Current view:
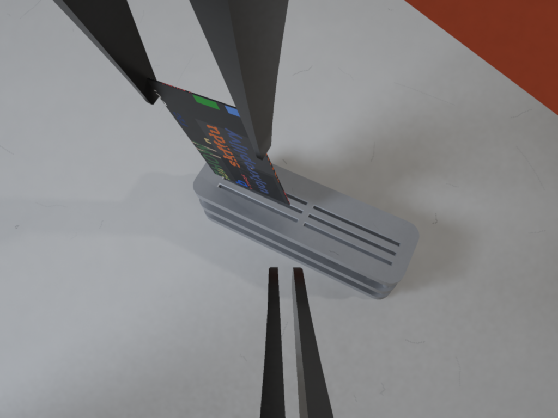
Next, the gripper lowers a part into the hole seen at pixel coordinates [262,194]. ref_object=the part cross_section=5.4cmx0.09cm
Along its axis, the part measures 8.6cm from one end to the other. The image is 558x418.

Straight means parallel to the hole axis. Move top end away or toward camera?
toward

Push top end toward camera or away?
toward

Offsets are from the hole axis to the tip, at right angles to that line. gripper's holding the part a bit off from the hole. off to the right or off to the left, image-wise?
to the left

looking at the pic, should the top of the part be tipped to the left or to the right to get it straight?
right

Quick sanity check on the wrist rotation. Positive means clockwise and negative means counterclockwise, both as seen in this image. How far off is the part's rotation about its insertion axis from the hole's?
2°
